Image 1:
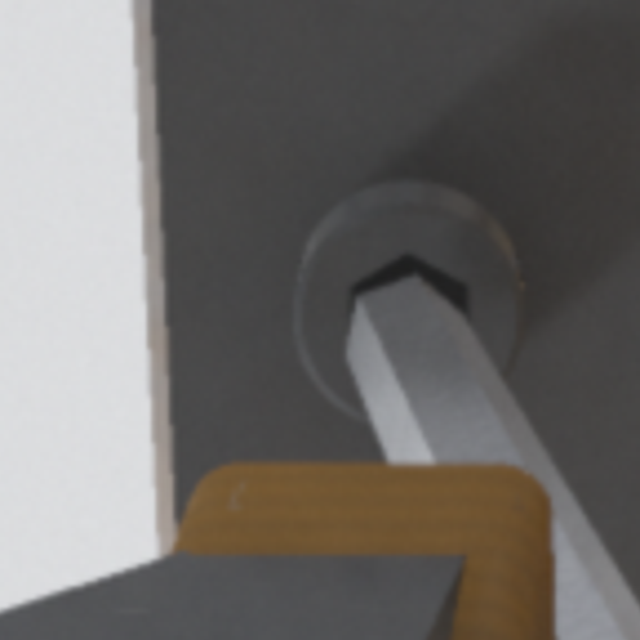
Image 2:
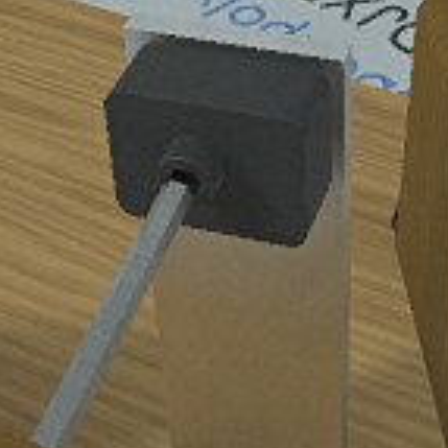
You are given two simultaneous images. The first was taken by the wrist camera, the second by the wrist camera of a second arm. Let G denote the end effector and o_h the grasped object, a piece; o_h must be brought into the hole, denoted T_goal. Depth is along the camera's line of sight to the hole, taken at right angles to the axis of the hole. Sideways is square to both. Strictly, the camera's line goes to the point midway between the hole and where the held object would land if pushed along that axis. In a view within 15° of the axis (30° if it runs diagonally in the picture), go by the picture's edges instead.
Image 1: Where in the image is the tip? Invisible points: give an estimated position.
[403, 334]
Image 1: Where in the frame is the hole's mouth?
[409, 320]
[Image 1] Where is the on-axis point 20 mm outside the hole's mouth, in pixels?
[406, 425]
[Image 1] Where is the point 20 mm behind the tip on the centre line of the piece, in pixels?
[458, 443]
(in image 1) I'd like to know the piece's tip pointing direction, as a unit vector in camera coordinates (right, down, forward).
[-0.20, -0.27, 0.94]
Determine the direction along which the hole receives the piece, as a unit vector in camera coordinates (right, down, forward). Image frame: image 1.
[-0.09, -0.27, 0.96]
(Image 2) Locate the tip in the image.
[178, 191]
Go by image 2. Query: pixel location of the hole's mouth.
[184, 183]
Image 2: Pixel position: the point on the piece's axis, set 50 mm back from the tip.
[49, 444]
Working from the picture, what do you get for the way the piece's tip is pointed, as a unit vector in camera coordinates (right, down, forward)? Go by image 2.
[0.36, -0.62, 0.70]
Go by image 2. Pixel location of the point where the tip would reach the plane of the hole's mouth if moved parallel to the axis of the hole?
[183, 181]
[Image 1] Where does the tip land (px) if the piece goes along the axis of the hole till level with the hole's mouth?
[404, 322]
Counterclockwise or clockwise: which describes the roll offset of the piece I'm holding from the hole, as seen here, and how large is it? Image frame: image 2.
Clockwise, 13°.
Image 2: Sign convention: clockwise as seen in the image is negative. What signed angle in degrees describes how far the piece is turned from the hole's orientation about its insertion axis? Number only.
-13
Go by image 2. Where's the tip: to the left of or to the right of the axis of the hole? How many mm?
Left, 0.2 mm
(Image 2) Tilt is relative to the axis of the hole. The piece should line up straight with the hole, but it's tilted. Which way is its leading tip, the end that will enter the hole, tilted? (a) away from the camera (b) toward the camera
b
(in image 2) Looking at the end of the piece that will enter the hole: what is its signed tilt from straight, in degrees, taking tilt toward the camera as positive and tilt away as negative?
6°
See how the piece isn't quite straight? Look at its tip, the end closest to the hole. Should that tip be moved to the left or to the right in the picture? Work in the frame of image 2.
Right
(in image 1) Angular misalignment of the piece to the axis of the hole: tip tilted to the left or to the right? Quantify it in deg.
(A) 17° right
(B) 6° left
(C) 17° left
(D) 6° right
B
